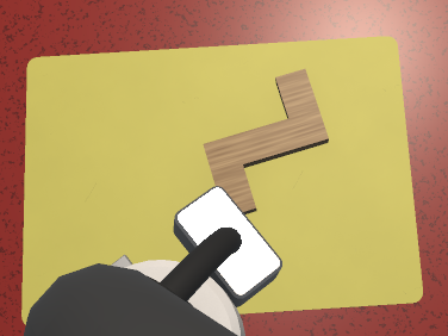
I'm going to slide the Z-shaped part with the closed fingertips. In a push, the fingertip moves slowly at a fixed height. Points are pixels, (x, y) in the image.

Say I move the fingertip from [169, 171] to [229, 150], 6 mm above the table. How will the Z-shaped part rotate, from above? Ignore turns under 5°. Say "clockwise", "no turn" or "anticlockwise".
no turn
